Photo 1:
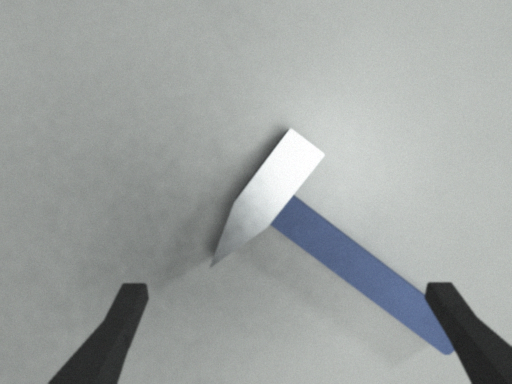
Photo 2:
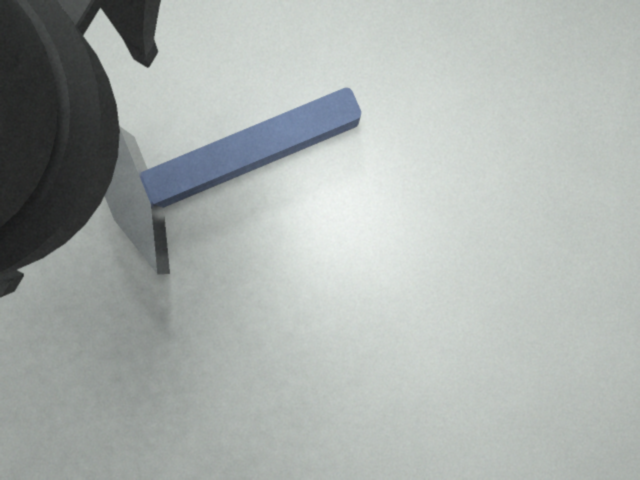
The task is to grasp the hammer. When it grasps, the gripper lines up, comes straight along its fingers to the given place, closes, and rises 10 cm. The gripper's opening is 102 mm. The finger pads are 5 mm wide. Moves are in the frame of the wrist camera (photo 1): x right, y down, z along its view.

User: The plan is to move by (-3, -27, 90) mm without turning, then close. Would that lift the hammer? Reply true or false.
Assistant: false

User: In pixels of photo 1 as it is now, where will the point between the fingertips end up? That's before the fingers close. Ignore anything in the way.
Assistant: (270, 208)

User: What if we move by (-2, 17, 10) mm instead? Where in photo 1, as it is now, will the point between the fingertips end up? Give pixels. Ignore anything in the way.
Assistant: (279, 327)

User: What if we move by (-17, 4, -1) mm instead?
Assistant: (241, 301)
